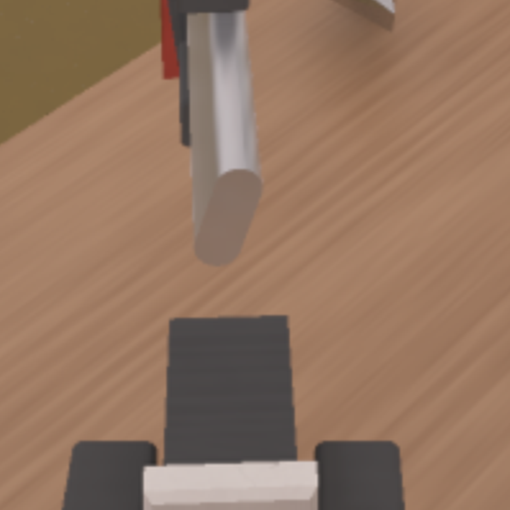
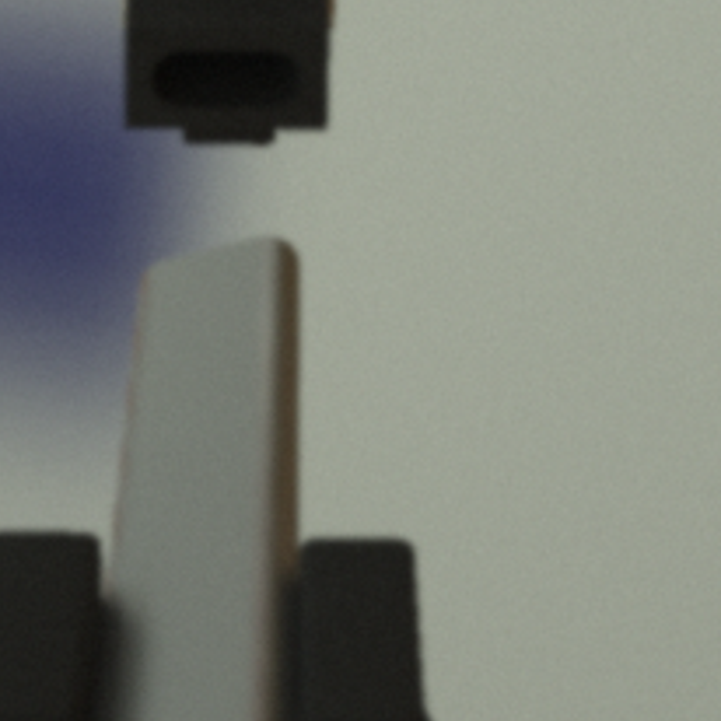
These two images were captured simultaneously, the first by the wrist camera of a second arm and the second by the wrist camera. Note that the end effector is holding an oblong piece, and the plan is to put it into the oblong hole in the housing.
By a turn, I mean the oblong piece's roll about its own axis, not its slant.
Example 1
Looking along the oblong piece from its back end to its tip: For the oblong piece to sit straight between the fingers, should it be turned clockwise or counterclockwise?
clockwise
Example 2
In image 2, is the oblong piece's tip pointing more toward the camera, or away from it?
away
